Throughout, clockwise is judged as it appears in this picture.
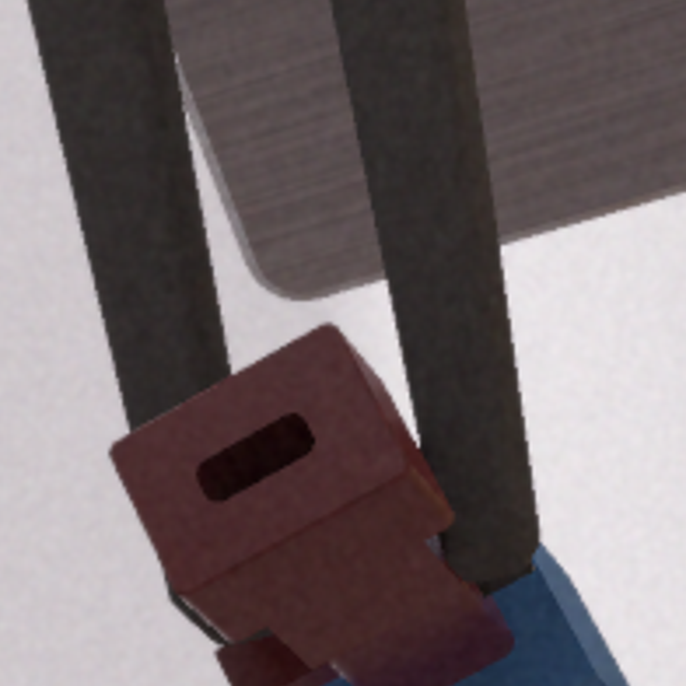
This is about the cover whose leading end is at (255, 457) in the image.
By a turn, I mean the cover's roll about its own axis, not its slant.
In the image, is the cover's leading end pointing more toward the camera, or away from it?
toward

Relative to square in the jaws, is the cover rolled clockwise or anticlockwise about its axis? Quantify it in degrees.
15.2° anticlockwise
